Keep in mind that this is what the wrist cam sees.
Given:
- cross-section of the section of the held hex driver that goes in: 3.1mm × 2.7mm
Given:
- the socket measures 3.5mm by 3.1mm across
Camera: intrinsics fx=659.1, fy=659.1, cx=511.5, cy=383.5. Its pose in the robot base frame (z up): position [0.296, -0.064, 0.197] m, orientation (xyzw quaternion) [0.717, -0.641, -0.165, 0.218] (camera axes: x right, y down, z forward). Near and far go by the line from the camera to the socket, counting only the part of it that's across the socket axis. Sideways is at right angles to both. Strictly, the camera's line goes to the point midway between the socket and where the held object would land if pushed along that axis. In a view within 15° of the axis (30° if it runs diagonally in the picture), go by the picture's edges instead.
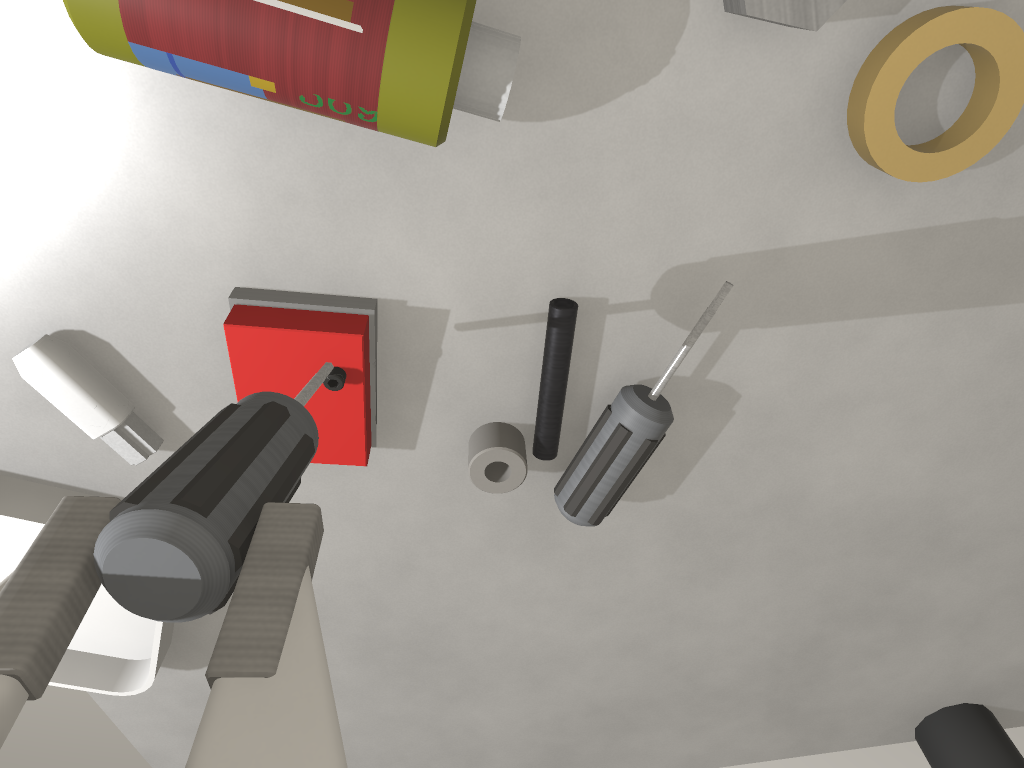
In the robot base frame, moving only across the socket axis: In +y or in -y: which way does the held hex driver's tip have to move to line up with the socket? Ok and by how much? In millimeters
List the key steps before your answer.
Move right ≈ 2.7 mm, along [-0.26, -0.97, -0.03]
Move away from the camera ≈ 9.5 mm, along [-0.96, 0.26, -0.12]
y: 2.7 × -0.97 + 9.5 × 0.26 = -0.1 mm
Final answer: -y, 0.1 mm

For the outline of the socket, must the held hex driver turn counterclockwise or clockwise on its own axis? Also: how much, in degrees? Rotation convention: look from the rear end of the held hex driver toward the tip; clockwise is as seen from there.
Hard to tell from this view: probably between 19° clockwise and 12° counterclockwise. A closer look or another angle would help.

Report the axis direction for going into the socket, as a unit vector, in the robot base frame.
[0.12, 0.00, -0.99]

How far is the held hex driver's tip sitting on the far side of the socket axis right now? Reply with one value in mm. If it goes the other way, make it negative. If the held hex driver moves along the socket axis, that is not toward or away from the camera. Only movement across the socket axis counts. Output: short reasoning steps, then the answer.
Tip at (328, 366), socket at (333, 383)
Gap along the axis ≈ 4.1 mm
Pushed straight in, it lands at (331, 358)
Its miss has a component of 24.1 px towards the camera
Scale that way ≈ 2.55 px/mm
Offset = 24.1 / 2.55 = 9.5 mm
Final answer: -9.5

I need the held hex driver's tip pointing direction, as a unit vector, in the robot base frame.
[-0.20, -0.07, -0.98]

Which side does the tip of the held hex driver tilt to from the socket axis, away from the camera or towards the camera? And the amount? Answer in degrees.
Away, 17°

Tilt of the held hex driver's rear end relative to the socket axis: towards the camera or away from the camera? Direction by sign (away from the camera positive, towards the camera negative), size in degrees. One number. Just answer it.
-17

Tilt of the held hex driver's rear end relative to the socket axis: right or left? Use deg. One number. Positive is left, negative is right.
8

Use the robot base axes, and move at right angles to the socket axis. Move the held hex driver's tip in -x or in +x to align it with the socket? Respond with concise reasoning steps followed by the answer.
Move right ≈ 2.7 mm, along [-0.26, -0.97, -0.03]
Move away from the camera ≈ 9.5 mm, along [-0.96, 0.26, -0.12]
x: 2.7 × -0.26 + 9.5 × -0.96 = -9.8 mm
Final answer: -x

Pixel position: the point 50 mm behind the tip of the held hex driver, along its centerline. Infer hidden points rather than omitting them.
(270, 436)

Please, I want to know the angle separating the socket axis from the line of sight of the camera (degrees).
40°

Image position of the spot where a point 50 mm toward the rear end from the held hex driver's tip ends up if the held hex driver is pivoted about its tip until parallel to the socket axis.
(289, 494)
